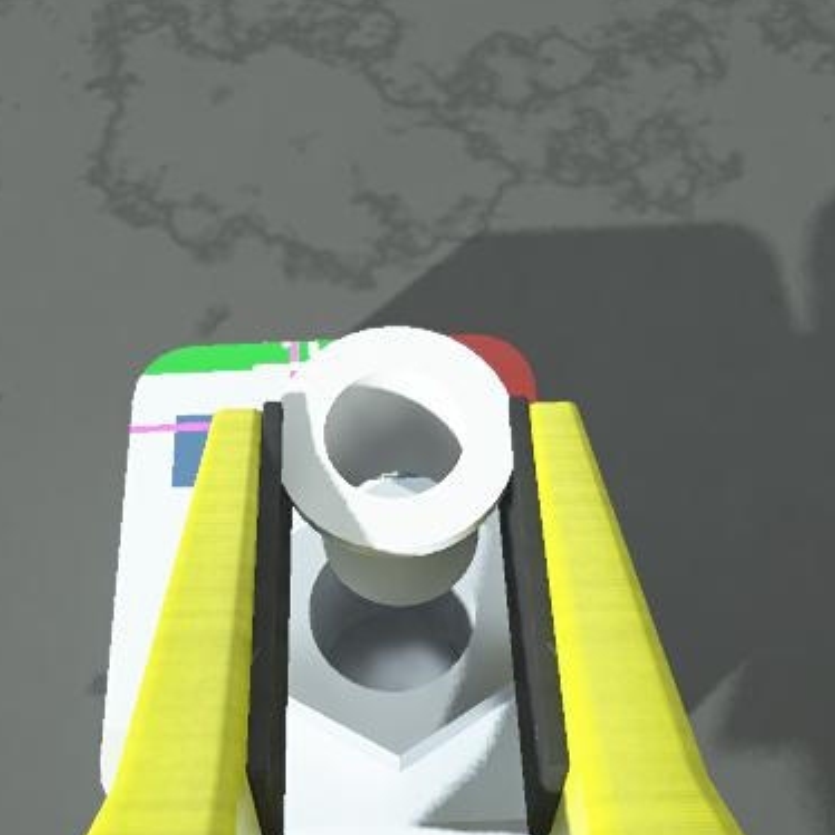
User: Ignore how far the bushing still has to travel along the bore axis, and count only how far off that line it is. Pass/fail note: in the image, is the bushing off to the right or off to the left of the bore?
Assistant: Off to the right
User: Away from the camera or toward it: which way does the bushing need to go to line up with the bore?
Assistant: toward
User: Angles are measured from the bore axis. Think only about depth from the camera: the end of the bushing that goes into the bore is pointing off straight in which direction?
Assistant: Away from the camera
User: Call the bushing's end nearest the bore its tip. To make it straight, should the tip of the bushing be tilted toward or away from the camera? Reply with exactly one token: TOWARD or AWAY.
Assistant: TOWARD
